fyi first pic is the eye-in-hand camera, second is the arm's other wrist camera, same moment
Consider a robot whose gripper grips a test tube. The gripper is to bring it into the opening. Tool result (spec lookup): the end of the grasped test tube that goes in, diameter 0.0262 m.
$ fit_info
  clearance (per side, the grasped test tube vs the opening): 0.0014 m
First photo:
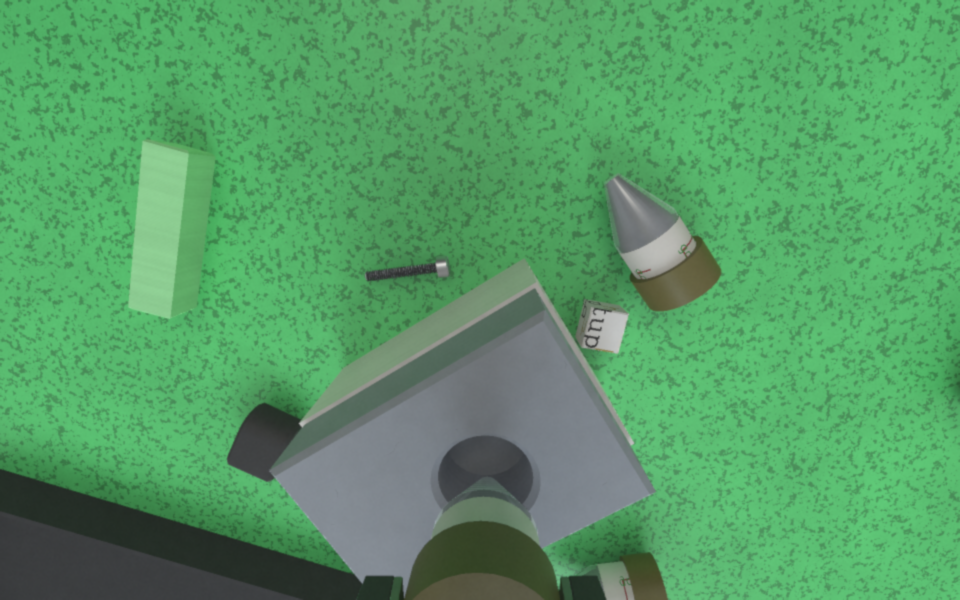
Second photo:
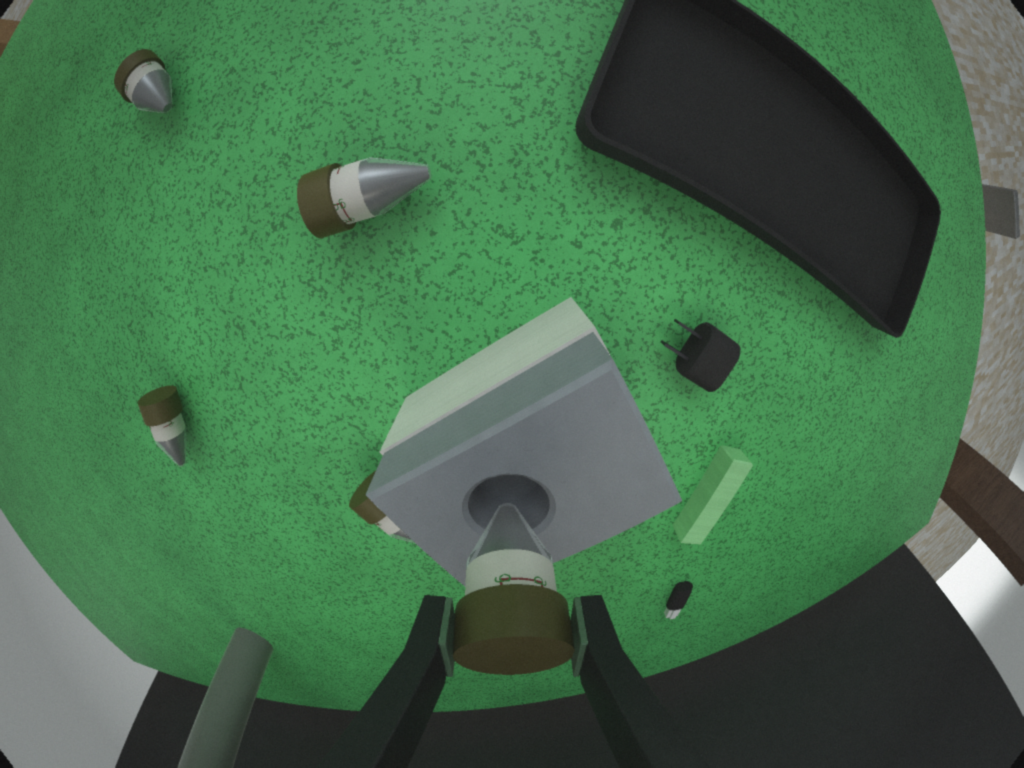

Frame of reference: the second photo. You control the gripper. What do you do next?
Tilt the test tube's back end 6° toward the camera, pivoting on its tip. Shift the test tube 1 mm away from the camera. Then guide it straight in.

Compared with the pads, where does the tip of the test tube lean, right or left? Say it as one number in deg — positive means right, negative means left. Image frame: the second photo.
-2
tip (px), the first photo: [487, 486]
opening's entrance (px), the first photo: [485, 482]
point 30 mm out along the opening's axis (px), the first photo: [484, 563]
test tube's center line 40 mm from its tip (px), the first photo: [482, 590]
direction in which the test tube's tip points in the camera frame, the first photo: [0.04, -0.14, 0.99]
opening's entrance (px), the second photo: [508, 510]
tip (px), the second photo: [507, 509]
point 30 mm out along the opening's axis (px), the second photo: [510, 578]
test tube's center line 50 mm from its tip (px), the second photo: [513, 644]
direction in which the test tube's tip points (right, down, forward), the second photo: [-0.04, -0.50, 0.86]
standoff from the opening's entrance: 1 mm
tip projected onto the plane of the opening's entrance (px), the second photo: [507, 508]
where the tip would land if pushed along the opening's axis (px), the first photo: [487, 485]
